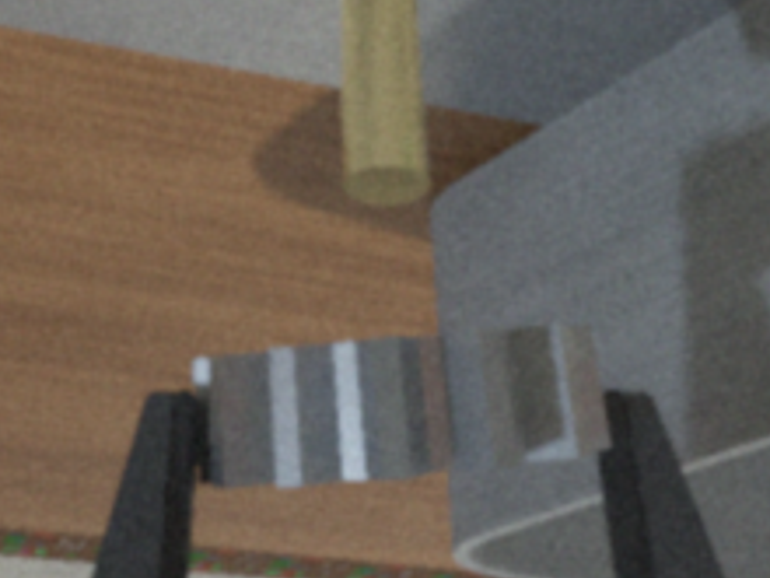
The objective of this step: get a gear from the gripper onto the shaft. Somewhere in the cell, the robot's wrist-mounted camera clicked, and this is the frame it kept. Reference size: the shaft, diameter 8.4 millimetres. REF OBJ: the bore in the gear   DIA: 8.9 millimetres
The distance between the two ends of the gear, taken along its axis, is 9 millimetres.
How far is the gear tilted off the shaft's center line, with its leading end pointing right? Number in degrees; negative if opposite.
-4
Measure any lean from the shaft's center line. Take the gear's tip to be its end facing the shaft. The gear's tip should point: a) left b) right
b
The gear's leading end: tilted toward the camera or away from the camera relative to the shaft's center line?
toward
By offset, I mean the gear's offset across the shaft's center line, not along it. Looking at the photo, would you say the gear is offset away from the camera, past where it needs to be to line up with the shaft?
Yes
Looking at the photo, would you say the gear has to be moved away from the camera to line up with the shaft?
No
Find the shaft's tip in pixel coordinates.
[386, 186]
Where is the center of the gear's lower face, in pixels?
[392, 342]
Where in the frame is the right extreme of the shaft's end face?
[429, 184]
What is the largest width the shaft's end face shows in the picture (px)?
86 px
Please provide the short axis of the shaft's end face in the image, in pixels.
39 px
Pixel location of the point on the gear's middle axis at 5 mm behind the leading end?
[398, 405]
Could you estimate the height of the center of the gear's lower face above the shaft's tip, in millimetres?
13.2 mm
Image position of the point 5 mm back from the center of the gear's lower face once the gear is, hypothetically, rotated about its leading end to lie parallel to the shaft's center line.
[394, 403]
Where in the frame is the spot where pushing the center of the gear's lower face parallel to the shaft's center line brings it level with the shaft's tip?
[386, 200]
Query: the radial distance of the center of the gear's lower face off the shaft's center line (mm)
3.2 mm
